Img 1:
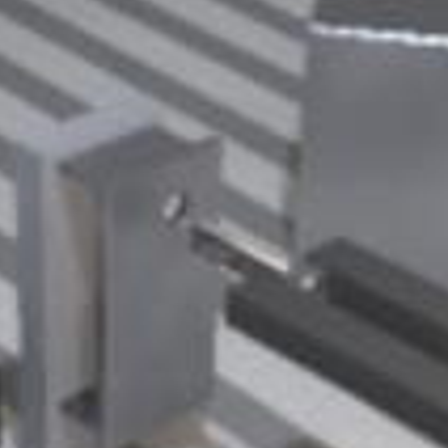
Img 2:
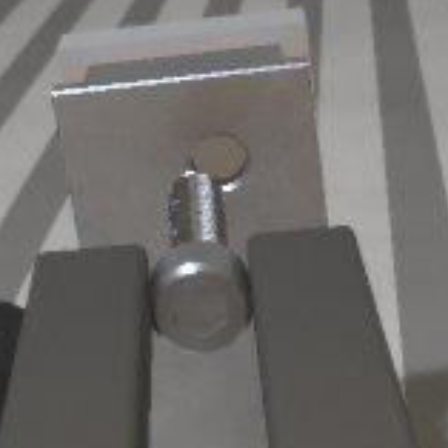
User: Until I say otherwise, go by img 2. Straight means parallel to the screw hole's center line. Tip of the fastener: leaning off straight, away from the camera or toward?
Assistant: Toward
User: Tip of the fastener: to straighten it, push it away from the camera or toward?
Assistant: Away
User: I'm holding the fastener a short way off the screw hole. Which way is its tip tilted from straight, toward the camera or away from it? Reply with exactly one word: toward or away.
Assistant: toward
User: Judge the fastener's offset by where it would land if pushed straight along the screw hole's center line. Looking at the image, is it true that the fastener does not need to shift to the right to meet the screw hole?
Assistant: No
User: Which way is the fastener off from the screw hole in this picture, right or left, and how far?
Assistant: Left, 3.3 mm
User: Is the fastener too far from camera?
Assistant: Yes
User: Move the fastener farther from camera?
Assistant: No
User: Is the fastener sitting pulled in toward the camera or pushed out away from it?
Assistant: Pushed out away from the camera, 1.6 mm.
